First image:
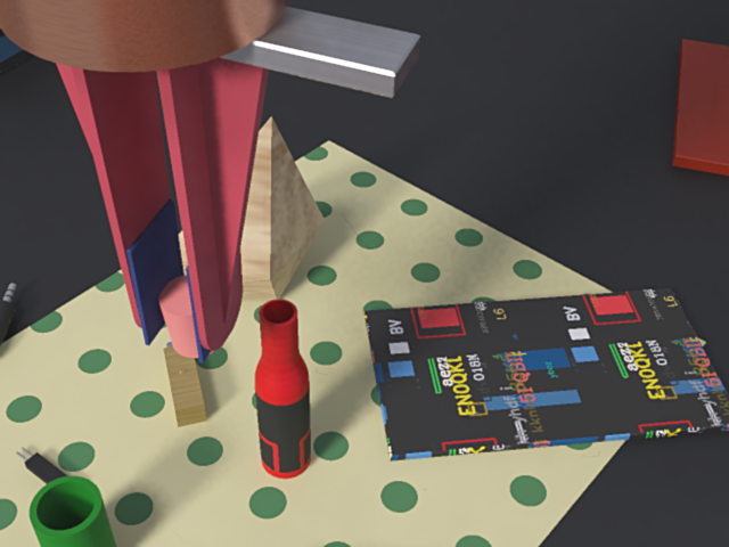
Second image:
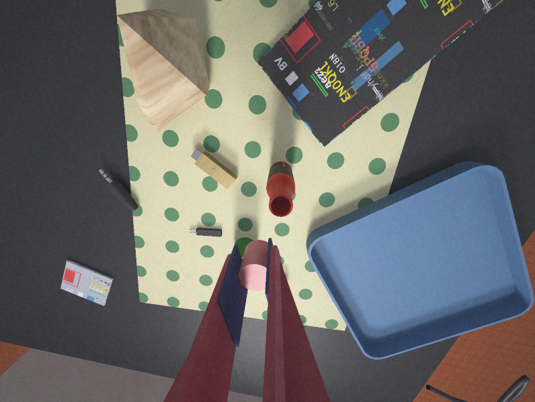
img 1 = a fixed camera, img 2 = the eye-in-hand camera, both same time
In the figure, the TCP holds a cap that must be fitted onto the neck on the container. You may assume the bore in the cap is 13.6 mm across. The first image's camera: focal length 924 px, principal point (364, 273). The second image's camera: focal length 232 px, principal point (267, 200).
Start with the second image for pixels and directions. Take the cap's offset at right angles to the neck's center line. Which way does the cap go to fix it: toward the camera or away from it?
Toward the camera, 26.5 mm.
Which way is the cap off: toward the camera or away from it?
Away from the camera, 26.5 mm.
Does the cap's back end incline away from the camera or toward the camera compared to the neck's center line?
Away
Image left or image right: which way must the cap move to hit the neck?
Image right
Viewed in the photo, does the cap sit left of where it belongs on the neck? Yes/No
Yes
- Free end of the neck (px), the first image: (278, 312)
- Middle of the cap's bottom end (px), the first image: (198, 337)
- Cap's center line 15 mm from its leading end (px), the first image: (189, 305)
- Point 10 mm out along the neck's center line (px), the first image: (277, 289)
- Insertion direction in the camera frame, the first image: [-0.03, 0.73, 0.68]
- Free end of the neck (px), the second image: (280, 205)
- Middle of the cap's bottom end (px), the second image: (259, 252)
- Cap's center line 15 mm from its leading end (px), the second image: (256, 271)
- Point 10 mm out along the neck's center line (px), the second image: (280, 213)
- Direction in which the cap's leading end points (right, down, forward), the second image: [0.08, -0.42, 0.90]
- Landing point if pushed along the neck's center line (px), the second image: (260, 248)
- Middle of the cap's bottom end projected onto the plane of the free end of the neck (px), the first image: (199, 345)
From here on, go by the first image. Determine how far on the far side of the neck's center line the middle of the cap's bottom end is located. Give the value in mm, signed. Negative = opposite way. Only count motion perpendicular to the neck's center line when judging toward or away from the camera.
-11.2
